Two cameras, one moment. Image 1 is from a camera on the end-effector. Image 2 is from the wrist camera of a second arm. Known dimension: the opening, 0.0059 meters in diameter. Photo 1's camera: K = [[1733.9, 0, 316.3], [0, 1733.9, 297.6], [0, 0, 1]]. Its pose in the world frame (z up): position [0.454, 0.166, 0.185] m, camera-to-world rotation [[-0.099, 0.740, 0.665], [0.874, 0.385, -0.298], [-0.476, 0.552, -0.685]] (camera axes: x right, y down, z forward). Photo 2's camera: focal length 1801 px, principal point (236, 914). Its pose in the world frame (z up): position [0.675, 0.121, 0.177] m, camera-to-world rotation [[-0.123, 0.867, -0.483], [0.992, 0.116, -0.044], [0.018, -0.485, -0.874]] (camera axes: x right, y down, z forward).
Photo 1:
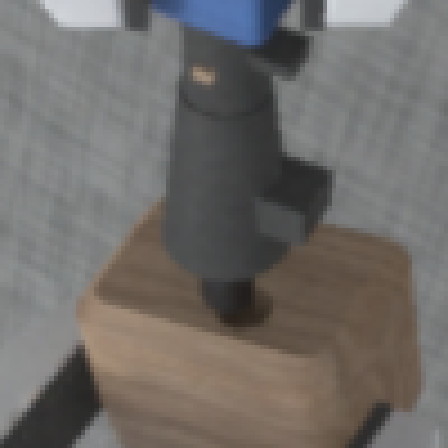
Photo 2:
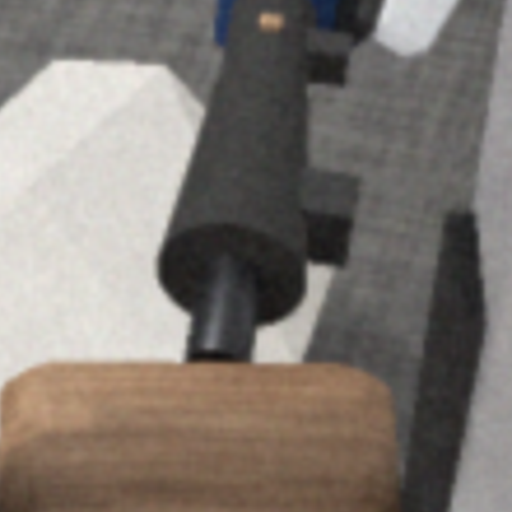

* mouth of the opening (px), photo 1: (244, 307)
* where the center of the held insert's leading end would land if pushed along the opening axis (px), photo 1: (231, 308)
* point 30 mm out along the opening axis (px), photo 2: (219, 105)
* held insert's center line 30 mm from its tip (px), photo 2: (263, 81)
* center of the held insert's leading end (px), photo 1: (228, 293)
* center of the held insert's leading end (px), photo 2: (216, 370)
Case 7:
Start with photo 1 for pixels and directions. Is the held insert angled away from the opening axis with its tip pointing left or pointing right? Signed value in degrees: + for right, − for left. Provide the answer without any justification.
-7.2
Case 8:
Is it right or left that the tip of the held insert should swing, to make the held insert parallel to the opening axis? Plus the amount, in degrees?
right, 7.2°
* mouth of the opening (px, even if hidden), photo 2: (232, 396)
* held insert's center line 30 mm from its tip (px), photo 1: (226, 65)
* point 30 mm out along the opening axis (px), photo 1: (196, 64)
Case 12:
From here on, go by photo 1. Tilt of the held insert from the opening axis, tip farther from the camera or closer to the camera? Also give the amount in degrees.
farther, 6.5°
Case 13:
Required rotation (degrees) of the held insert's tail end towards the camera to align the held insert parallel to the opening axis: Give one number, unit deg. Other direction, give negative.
-6.5
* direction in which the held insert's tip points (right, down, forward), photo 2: [-0.13, 0.93, -0.35]
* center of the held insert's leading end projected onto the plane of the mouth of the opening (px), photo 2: (217, 391)
